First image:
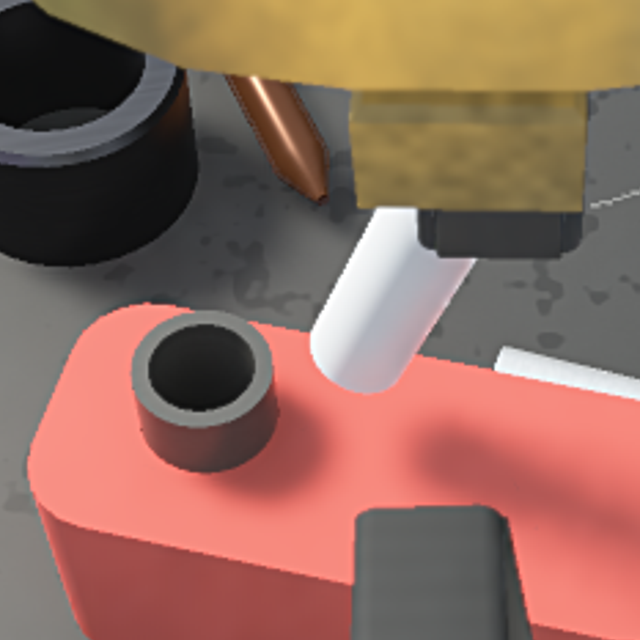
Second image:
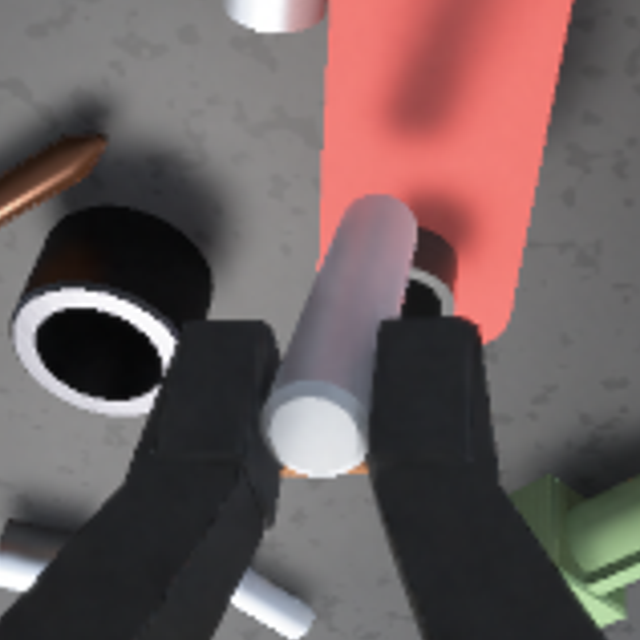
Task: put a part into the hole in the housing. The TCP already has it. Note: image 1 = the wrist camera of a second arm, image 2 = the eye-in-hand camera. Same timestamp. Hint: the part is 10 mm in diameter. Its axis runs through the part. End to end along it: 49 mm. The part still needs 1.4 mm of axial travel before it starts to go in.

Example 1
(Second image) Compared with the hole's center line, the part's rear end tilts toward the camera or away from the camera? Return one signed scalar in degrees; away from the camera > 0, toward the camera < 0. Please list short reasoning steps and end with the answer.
Leading end at (379, 227)
30 mm back along its center line: (344, 336)
If it were straight, that would be at (355, 409)
The difference has a component of 60.4 px toward the camera
At about 6.36 px/mm, that's 60.4 / 6.36 = 9.5 mm
Its rear end leans asin(9.5 / 30) = 18° that way, so its leading end points away from the camera
=> -18
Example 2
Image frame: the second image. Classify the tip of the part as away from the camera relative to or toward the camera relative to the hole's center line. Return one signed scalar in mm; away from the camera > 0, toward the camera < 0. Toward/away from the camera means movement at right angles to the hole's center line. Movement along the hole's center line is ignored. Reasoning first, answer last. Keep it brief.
The second image: leading end at (379, 227), hole at (402, 306)
The first image: leading end at (354, 356), hole at (201, 367)
Let g be the gap along the axis, d the offset away from the second image's camera, and s the offset to the right in the second image
s ≈ -4.3 mm
In the second image it looks -9.5 mm out along the axis: 0.7 g + 0.71 d + 0.01 s = -9.5
In the first image it looks 15.2 mm across the axis (right is positive): -0.9 d - 0.43 s = 15.2
Solving: g = 1.5 mm, d = -14.8 mm
=> -14.8
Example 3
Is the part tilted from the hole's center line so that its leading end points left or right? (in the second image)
Right
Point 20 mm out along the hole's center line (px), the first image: (182, 239)
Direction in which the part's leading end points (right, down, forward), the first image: [-0.36, 0.50, 0.79]
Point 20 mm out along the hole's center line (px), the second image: (391, 419)
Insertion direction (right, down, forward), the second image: [-0.01, -0.66, 0.75]
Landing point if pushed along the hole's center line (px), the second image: (380, 220)
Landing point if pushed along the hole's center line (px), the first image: (355, 364)
